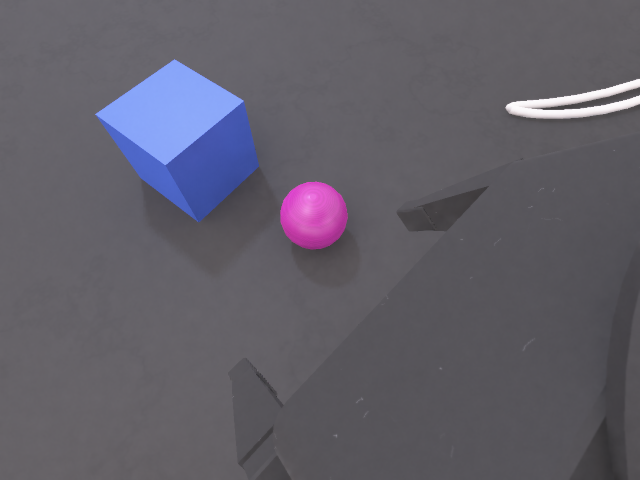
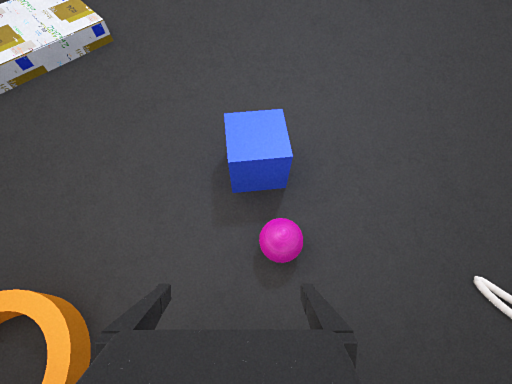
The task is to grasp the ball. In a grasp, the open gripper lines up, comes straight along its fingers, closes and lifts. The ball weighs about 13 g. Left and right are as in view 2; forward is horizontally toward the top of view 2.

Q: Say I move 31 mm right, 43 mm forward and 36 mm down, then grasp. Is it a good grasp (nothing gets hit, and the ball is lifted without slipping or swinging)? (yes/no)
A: yes
